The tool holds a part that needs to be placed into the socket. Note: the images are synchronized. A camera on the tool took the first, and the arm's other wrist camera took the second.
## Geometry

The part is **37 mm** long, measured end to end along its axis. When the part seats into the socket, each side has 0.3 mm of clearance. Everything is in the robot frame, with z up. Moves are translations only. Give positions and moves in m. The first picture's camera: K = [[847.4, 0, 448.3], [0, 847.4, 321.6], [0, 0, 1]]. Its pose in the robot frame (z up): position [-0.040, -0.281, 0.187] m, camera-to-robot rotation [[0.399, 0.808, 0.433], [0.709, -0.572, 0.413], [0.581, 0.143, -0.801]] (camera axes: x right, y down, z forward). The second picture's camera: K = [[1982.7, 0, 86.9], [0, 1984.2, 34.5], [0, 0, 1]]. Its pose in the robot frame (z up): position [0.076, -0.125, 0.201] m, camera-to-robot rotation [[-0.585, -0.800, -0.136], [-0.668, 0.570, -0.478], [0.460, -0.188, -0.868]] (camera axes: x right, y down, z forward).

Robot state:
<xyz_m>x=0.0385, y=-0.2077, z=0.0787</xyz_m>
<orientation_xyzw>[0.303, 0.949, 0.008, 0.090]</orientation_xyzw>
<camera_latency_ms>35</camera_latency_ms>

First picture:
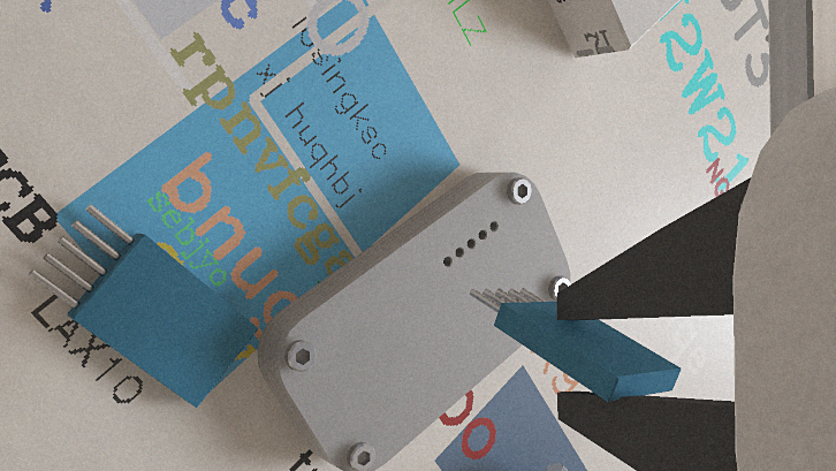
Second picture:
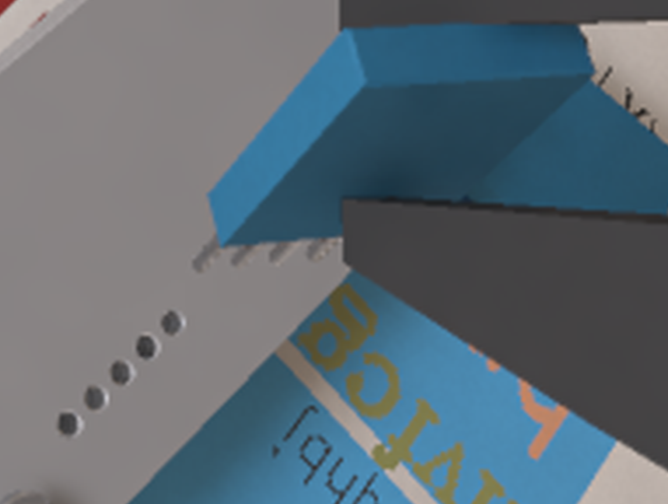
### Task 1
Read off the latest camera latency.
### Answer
35 ms
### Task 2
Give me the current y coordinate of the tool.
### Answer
-0.2077 m
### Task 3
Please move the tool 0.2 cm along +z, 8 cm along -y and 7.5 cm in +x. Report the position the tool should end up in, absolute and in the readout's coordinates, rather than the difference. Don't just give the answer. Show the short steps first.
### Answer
Now at x=0.0385, y=-0.2077, z=0.0787
Move by x=0.0750, y=-0.0800, z=0.0020
x: 0.0385 + 0.0750 = 0.1135
y: -0.2077 - 0.0800 = -0.2877
z: 0.0787 + 0.0020 = 0.0807
Final answer: x=0.1135, y=-0.2877, z=0.0807
